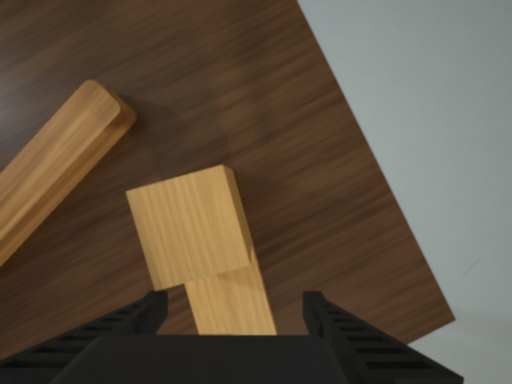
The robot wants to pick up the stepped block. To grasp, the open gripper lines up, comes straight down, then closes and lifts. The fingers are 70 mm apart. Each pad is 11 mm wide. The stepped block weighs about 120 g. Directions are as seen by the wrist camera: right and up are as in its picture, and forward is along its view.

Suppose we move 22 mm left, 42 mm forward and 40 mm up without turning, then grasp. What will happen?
It's held firmly, and lifts cleanly.

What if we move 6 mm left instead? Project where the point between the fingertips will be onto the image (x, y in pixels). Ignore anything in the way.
(223, 303)

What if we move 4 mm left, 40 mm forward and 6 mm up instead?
(234, 269)
